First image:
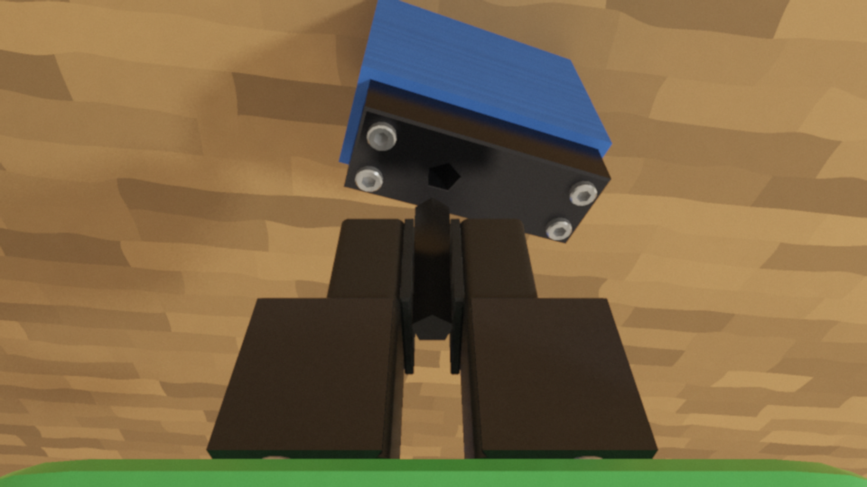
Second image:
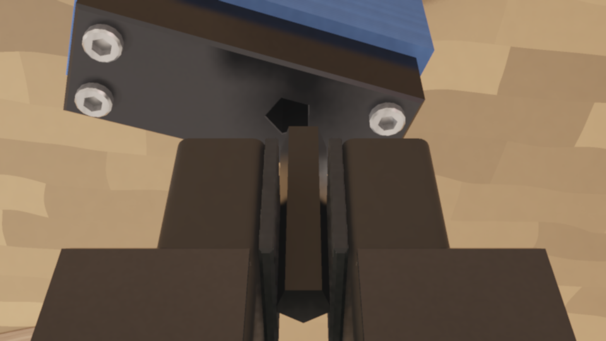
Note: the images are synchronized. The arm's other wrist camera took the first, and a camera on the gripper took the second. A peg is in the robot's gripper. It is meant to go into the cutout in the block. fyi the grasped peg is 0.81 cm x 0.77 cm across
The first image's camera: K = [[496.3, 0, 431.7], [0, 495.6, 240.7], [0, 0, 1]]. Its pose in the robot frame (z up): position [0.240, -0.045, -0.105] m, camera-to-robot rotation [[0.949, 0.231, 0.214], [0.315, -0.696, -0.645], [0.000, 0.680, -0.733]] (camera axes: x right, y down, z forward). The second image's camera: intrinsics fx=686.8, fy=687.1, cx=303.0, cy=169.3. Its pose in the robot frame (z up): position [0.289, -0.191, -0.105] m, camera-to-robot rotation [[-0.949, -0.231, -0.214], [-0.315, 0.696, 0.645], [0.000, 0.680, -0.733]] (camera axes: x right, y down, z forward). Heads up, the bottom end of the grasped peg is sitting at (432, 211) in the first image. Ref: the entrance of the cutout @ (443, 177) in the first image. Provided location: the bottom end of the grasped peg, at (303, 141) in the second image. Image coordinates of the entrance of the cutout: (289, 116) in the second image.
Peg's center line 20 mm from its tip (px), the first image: (432, 272)
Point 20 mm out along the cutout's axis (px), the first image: (444, 230)
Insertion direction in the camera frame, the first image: [0.00, -0.68, 0.73]
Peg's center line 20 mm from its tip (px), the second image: (303, 226)
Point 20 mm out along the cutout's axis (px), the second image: (287, 190)
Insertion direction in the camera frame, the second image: [0.00, -0.68, 0.73]
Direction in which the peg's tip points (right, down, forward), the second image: [0.00, -0.68, 0.73]
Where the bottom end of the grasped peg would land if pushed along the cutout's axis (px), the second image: (303, 105)
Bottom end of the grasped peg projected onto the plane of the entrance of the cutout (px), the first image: (432, 185)
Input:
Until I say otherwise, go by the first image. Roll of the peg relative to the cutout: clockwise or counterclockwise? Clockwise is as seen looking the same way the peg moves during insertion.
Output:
Counterclockwise
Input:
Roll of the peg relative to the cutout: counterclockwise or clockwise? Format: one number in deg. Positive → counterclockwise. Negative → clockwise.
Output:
18
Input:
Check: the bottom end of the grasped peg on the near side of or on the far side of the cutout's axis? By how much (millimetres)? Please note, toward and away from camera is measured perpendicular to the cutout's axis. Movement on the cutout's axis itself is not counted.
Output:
2.5 mm to the far side
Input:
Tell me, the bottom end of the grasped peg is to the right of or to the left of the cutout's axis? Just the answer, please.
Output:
Left
